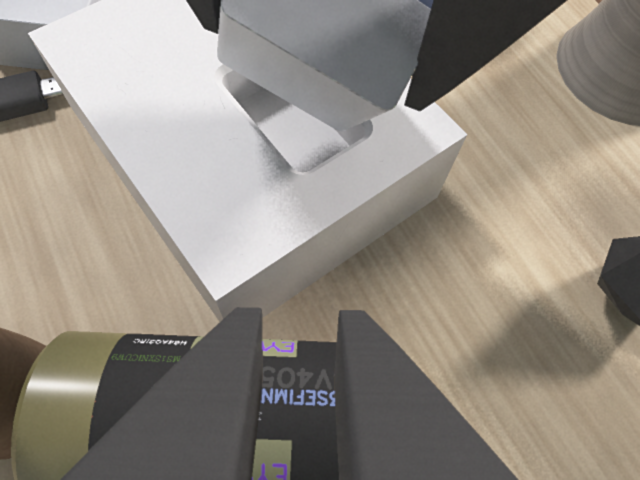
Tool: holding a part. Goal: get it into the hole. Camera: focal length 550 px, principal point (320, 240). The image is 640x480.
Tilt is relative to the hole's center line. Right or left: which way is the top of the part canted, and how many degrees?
Right, 9 degrees
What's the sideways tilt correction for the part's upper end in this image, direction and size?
Left, 9°
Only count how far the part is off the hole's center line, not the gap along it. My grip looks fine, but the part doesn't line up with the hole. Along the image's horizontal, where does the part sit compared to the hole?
To the right of it.
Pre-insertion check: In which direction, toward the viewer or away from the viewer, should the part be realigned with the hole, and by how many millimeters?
Toward the viewer, 3.5 mm
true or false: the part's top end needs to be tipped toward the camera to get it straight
false
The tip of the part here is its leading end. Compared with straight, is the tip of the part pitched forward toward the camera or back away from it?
The tip is pitched back away from the camera.
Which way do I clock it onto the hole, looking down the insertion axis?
Clockwise
